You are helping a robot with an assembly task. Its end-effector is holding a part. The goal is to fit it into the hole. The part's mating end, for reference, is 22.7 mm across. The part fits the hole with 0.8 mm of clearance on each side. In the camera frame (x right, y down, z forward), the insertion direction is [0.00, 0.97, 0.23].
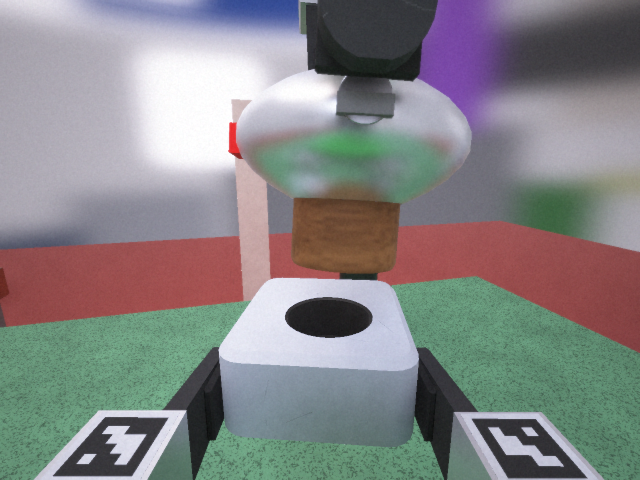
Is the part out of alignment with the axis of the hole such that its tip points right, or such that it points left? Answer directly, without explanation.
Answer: left
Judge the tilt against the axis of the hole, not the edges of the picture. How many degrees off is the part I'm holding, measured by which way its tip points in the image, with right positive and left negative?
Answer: -3°
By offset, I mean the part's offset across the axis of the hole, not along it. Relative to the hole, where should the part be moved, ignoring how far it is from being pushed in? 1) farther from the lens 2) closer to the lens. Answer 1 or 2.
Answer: 1
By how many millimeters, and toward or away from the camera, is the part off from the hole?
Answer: 19.2 mm toward the camera.
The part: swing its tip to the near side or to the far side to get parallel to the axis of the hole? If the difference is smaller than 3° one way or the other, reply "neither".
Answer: far side
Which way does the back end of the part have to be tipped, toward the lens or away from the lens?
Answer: Toward the lens
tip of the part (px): (342, 263)
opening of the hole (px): (328, 314)
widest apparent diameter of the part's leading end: 99 px
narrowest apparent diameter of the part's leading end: 16 px
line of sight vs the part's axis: 81°
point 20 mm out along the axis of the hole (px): (329, 249)
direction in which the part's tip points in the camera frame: [-0.06, 0.99, 0.09]
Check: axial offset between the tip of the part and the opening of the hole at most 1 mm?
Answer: no
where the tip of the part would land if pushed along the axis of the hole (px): (340, 352)
